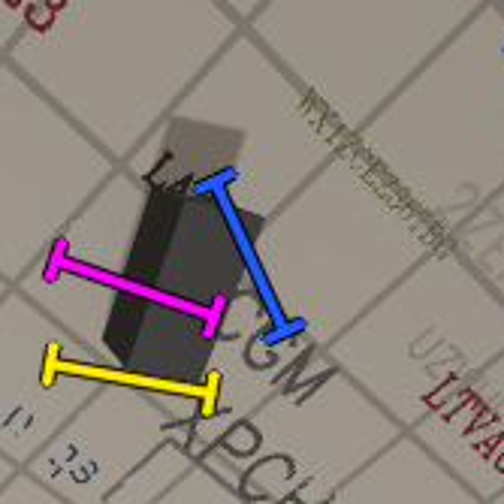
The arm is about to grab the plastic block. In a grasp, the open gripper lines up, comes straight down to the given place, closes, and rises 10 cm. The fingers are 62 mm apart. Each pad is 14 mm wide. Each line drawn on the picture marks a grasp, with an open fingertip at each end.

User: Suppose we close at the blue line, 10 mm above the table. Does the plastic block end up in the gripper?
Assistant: No
